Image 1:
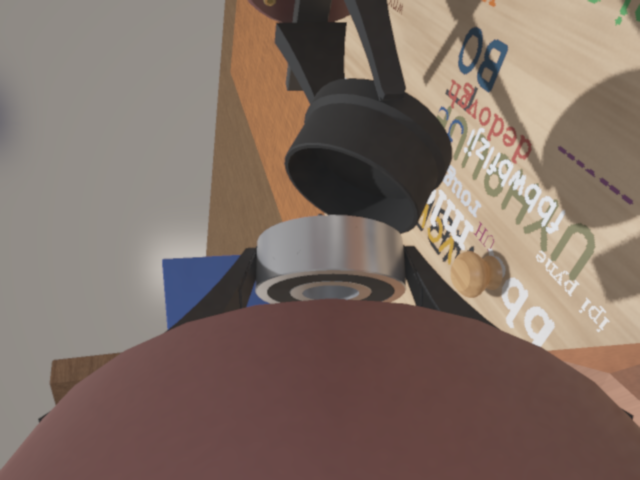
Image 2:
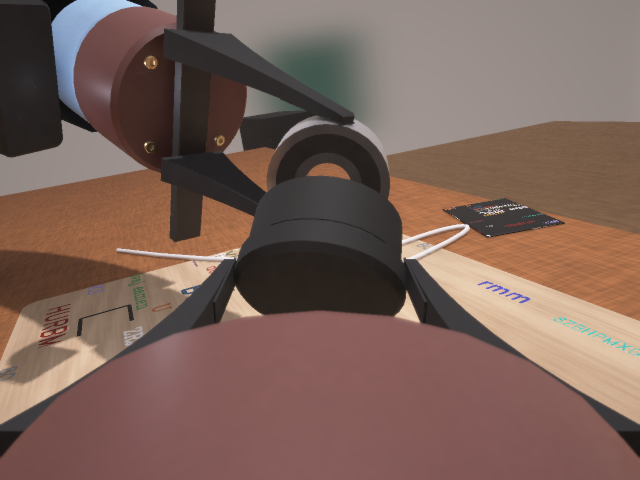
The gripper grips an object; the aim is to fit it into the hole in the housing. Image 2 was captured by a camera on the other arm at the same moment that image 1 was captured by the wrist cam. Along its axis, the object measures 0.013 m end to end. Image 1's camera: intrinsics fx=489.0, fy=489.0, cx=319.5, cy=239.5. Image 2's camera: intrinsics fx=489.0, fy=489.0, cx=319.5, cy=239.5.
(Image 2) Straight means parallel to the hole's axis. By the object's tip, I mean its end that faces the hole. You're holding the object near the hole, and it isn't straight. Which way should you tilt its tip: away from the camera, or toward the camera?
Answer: away
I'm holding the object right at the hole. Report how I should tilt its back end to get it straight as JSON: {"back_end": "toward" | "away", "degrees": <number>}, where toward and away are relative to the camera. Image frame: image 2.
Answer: {"back_end": "toward", "degrees": 27}
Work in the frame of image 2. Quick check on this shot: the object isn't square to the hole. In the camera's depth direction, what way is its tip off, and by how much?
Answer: Toward the camera, 27°
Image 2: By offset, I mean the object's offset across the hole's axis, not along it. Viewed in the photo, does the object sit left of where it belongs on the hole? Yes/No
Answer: Yes
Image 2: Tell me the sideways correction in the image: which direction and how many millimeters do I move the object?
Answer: Right, 2.0 mm
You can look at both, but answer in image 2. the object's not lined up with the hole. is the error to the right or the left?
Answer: to the left
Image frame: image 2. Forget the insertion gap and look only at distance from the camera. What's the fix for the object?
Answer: Move it toward the camera.
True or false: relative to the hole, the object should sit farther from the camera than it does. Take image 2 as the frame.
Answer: False
